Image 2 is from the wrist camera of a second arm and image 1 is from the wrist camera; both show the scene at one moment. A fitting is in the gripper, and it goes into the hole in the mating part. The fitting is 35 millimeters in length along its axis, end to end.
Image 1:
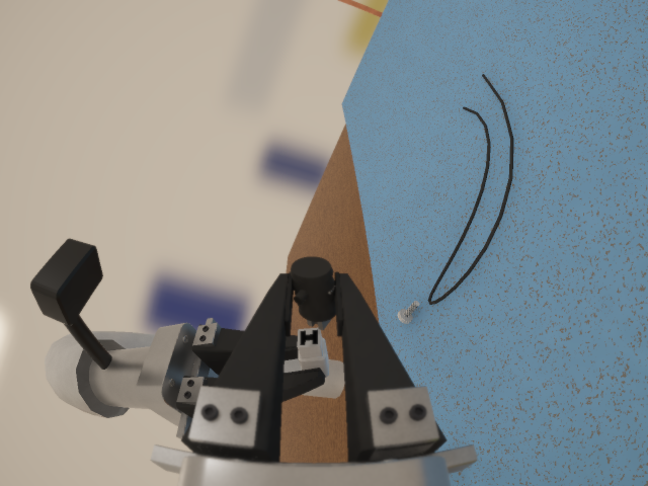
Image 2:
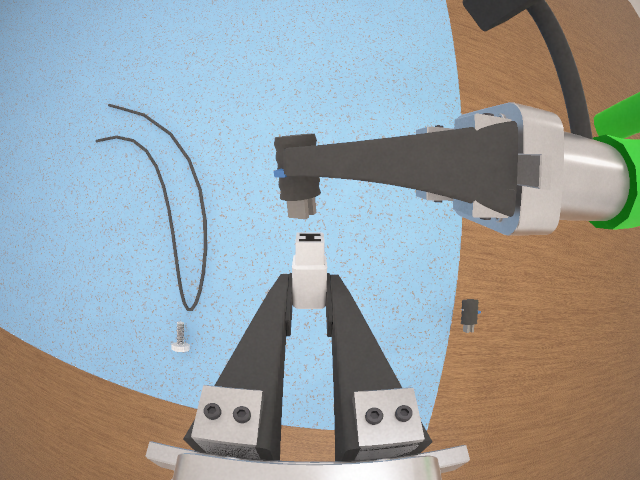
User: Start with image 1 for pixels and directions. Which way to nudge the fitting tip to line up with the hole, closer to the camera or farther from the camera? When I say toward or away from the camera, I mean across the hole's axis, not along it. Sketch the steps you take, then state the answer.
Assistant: Image 1: tip at [320, 322], hole at [308, 337]
Image 2: tip at [302, 215], hole at [310, 237]
Let g be the gap along the axis, d the offset away from image 1's camera, and s the offset to the right in image 1
s ≈ 7.2 mm
In image 1 it looks 6.1 mm out along the axis: 0.6 g + 0.8 d - 0.03 s = 6.1
In image 2 it looks 9.5 mm out along the axis: 0.93 g - 0.06 d + 0.36 s = 9.5
Solving: g = 7.6 mm, d = 2.2 mm
=> Closer
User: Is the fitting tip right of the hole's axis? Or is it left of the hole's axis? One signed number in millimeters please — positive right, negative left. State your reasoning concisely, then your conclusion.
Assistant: Tip at [320, 322], hole at [308, 337]
Gap along the axis ≈ 7.5 mm
Pushed straight in, it lands at [321, 331]
Its miss has a component of 13.8 px right
Scale that way ≈ 1.93 px/mm
Offset = 13.8 / 1.93 = 7.2 mm
=> 7.2
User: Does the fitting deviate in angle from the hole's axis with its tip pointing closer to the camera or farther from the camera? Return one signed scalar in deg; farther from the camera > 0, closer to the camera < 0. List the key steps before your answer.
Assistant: If it were straight, the fitting would be seen about 39° from end-on
It's seen about 44° from end-on
Its back end leans 44 - 39 = 5° farther from the camera, so its tip points closer to the camera
=> -5
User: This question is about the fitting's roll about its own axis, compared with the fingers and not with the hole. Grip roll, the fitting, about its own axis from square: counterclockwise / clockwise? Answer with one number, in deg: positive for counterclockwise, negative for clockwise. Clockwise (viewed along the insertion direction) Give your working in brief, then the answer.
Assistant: Across its tip, its midline runs from [312, 320] to [327, 324]
Square in the fingers, that would run from [311, 323] to [328, 321]
So it's rolled about 31° clockwise
=> -31
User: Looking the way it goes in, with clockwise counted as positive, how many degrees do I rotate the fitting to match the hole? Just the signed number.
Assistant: -31
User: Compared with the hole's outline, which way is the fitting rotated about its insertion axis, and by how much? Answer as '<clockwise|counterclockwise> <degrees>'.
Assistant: clockwise 31
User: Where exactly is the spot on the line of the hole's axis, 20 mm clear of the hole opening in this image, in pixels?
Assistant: [303, 312]
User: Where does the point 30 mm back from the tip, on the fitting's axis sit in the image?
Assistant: [312, 275]
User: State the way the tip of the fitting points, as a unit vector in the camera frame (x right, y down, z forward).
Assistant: [0.13, 0.85, 0.52]
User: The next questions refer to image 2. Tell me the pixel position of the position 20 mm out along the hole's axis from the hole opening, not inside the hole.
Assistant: [310, 191]
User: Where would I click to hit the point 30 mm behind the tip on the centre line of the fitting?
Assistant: [296, 146]
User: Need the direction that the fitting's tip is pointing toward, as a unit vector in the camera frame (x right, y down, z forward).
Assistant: [0.08, 0.92, 0.38]
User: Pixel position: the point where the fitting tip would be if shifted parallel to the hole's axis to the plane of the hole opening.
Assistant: [302, 231]
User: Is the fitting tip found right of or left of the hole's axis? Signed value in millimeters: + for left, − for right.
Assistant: 3.3
